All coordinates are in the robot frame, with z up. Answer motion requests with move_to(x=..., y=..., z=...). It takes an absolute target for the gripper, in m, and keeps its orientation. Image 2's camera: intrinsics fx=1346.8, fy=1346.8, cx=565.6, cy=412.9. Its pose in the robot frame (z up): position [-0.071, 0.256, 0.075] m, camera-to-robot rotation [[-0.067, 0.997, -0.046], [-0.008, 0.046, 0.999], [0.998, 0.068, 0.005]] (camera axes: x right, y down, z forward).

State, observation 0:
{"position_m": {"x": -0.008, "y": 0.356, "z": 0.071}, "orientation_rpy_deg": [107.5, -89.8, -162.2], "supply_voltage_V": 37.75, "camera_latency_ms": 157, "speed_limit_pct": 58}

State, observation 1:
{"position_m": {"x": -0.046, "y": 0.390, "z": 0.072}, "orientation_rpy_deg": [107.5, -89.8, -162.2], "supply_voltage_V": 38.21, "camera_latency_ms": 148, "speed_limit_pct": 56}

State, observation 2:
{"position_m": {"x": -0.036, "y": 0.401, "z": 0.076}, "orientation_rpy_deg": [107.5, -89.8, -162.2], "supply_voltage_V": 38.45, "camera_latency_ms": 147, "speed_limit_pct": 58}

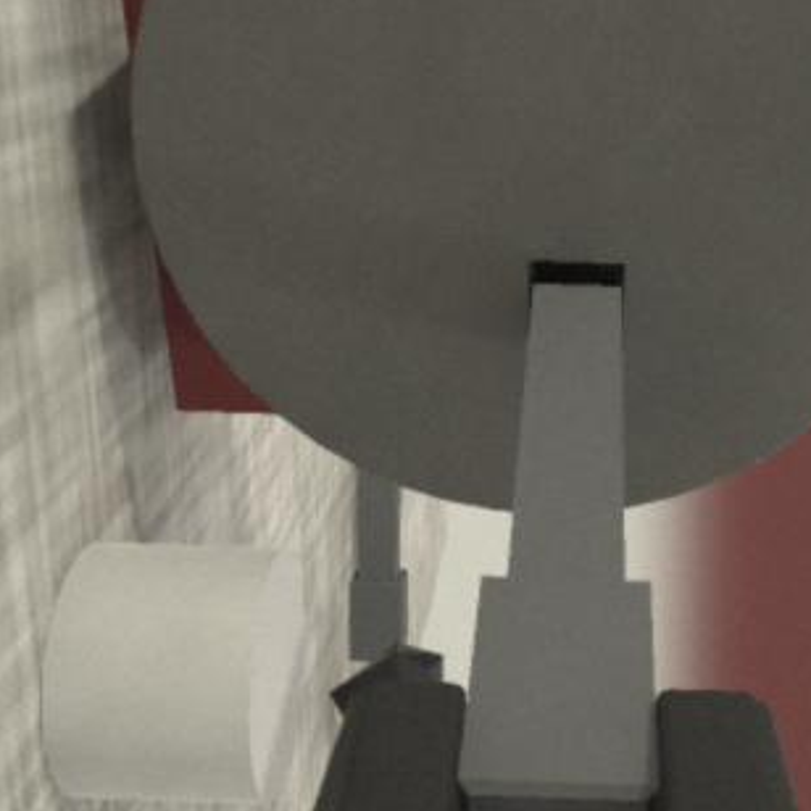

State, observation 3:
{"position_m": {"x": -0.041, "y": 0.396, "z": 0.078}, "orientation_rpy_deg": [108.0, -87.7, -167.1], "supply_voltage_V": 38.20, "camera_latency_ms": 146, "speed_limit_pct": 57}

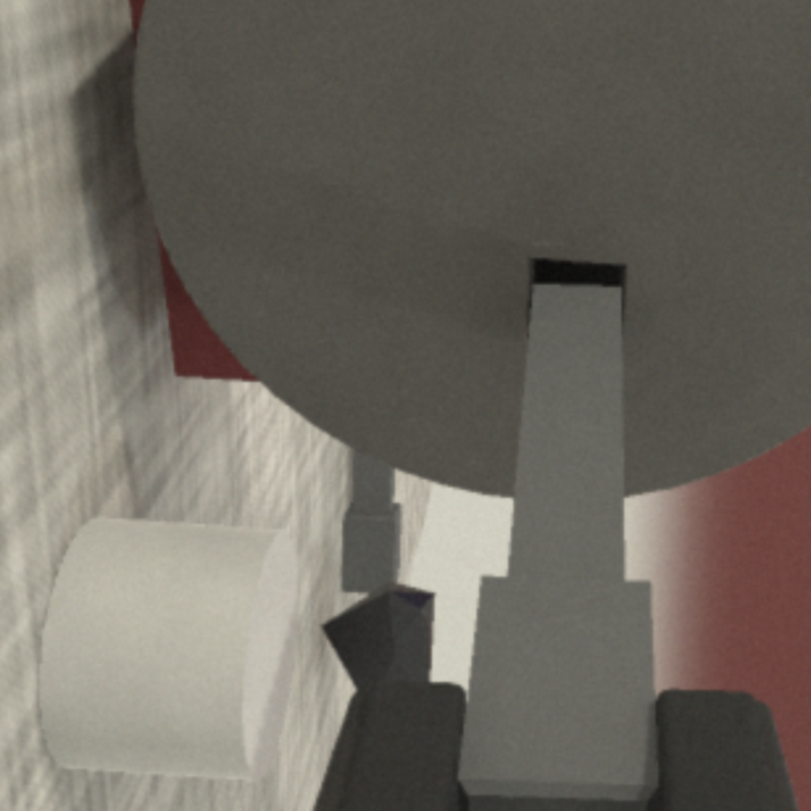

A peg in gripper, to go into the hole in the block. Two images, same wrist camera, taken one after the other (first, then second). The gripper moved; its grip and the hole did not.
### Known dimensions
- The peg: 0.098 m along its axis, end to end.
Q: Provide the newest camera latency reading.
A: 146 ms
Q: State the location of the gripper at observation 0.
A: {"x": -0.008, "y": 0.356, "z": 0.071}
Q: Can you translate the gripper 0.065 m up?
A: move_to(x=-0.041, y=0.396, z=0.143)
